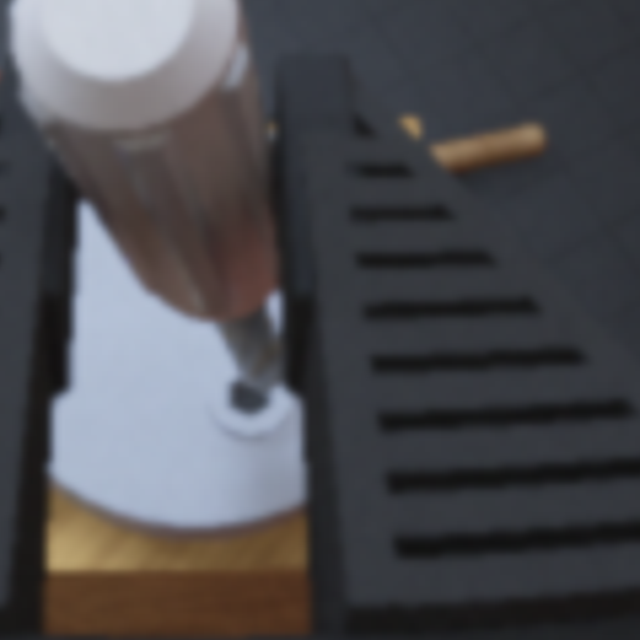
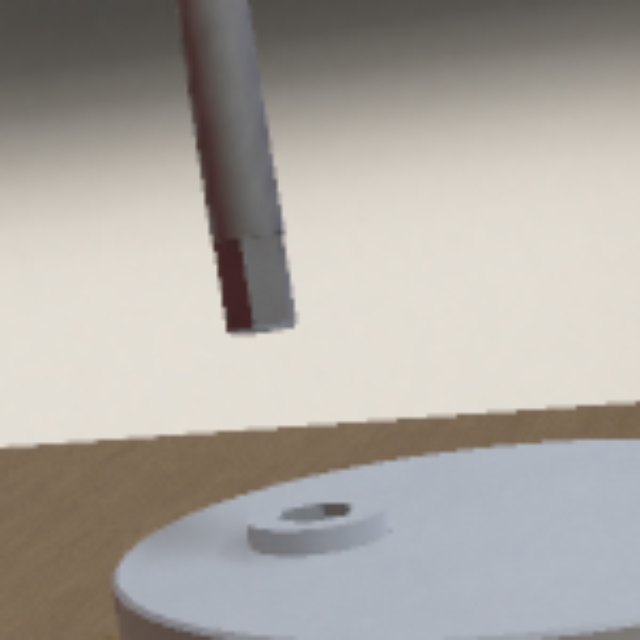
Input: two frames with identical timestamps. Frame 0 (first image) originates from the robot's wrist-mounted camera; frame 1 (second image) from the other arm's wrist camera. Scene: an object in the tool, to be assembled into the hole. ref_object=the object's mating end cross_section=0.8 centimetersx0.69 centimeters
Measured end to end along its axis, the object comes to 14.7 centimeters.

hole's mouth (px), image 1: (249, 394)
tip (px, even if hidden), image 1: (265, 371)
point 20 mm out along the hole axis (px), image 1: (254, 358)
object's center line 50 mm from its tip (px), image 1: (237, 304)
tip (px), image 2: (262, 331)
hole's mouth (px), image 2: (315, 512)
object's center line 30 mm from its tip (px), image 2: (219, 58)
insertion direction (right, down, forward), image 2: [0.14, 0.99, -0.01]
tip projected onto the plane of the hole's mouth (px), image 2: (288, 515)
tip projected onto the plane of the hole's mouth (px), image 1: (259, 407)
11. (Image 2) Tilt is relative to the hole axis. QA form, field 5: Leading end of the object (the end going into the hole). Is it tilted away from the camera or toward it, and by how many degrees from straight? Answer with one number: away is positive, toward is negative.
-11°
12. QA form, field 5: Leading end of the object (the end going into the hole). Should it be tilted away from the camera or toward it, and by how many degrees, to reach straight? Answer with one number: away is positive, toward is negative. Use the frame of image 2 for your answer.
11°
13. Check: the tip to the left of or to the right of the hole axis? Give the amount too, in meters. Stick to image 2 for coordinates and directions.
left, 0.003 m
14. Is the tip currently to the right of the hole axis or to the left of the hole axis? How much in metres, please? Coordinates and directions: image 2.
left, 0.003 m
